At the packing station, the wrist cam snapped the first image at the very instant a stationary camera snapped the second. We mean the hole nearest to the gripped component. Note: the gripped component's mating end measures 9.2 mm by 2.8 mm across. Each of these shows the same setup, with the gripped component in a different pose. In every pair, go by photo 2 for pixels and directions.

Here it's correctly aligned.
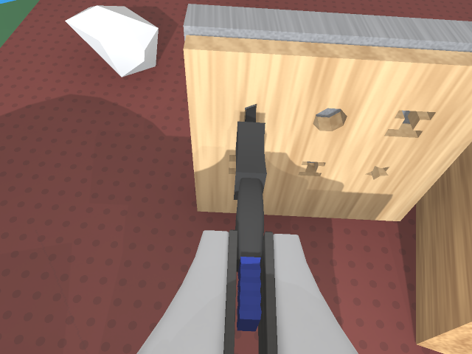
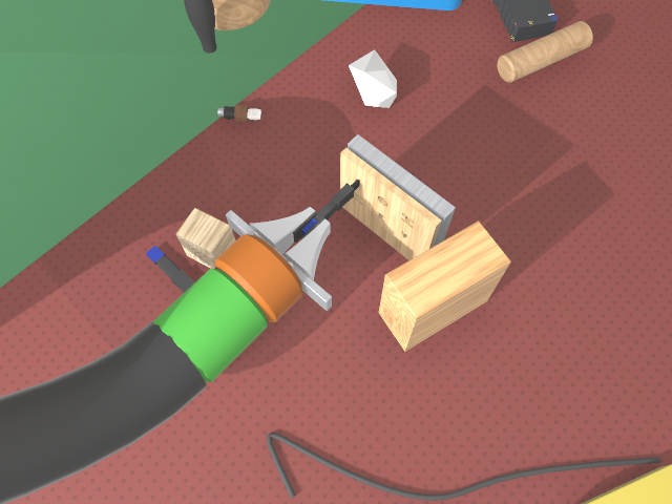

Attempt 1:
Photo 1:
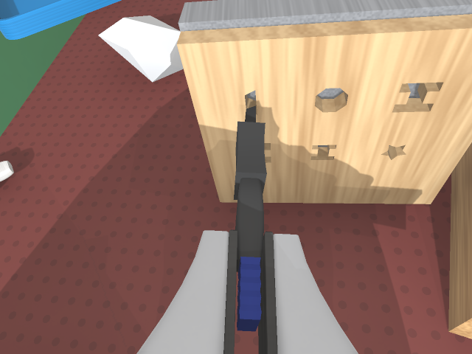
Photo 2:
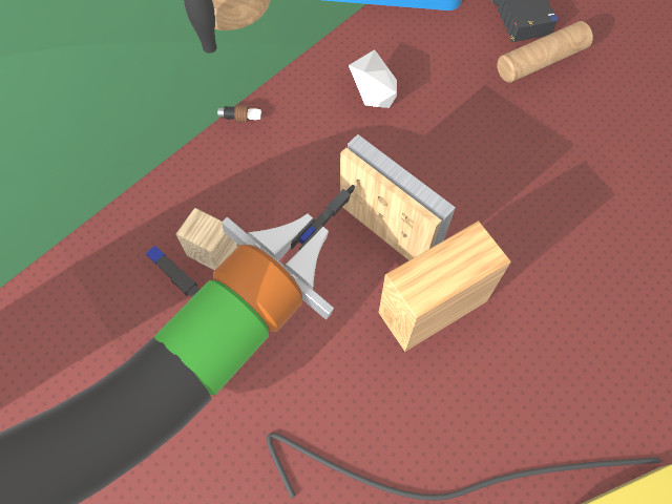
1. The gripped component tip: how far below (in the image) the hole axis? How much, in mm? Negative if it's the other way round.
0

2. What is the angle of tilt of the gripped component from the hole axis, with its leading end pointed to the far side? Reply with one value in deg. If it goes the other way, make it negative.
+1

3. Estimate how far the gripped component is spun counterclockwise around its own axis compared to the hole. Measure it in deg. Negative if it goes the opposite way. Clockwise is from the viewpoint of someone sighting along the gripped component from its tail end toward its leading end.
-9
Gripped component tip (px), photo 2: (353, 187)
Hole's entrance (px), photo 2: (358, 182)
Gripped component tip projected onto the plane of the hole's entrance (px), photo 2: (358, 182)
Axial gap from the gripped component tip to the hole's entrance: 6 mm

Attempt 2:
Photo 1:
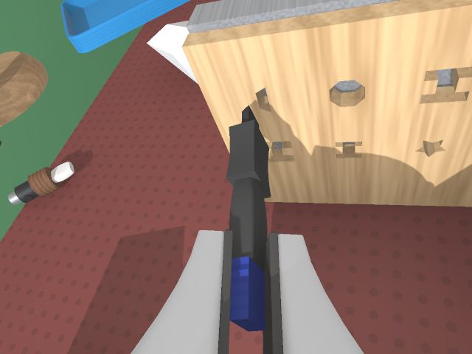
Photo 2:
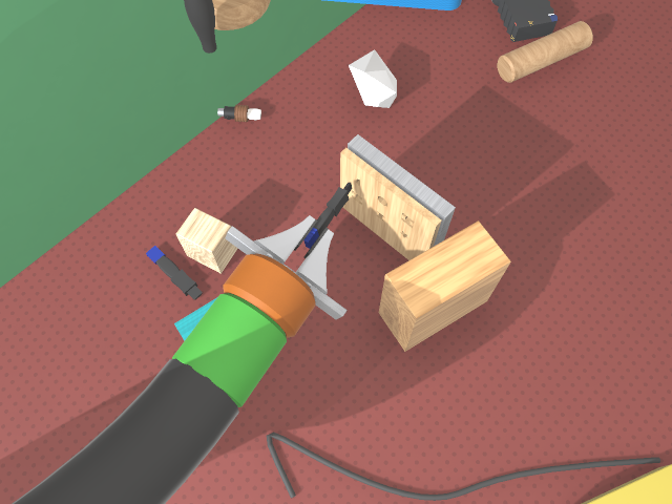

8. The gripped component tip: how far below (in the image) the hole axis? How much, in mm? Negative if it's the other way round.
-3

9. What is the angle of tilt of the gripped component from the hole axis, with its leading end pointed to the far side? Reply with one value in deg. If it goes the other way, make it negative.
+3

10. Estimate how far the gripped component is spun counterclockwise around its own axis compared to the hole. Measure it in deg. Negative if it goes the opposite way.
+7
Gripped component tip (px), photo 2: (350, 184)
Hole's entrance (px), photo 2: (358, 182)
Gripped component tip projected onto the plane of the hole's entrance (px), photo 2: (354, 180)
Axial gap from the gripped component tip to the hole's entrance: 5 mm
